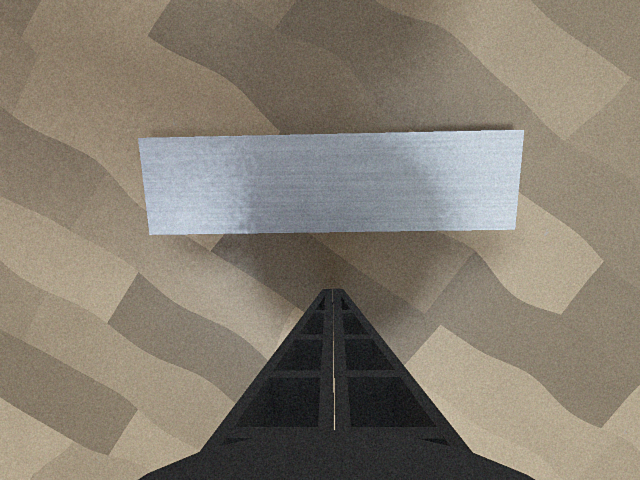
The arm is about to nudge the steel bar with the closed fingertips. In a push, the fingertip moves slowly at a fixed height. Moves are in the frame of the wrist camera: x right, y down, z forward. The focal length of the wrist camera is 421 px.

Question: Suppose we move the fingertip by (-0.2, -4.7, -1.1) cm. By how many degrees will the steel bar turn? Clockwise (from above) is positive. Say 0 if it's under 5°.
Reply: 0
